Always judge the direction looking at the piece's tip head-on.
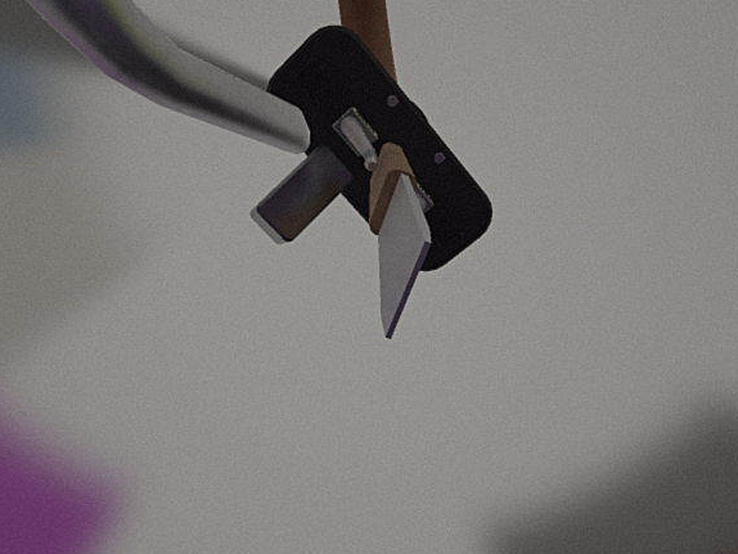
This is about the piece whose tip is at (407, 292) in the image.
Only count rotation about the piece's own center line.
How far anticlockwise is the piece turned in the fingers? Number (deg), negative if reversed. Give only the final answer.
29
